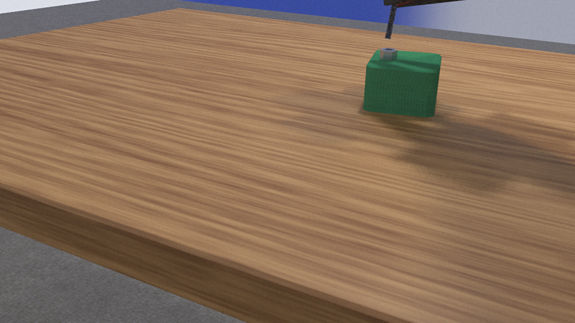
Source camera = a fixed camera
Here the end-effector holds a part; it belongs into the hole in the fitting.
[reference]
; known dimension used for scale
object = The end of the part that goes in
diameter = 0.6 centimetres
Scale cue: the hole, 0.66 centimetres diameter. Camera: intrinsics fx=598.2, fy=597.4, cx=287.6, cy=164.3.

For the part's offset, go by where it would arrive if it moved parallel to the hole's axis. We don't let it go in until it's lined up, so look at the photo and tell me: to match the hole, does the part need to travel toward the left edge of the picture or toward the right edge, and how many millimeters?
Toward the right edge, 1.9 mm
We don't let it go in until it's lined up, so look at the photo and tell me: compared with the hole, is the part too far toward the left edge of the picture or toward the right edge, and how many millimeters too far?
Toward the left edge, 1.9 mm
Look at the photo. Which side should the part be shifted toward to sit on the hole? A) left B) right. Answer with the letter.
B
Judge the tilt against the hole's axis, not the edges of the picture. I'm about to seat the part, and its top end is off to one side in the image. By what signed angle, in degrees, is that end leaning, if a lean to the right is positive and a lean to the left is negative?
6°
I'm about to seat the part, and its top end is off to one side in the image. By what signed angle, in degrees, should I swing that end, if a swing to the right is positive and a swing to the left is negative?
-6°
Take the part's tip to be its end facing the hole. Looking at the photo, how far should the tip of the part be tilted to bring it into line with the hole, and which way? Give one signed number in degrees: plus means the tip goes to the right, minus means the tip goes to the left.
6°
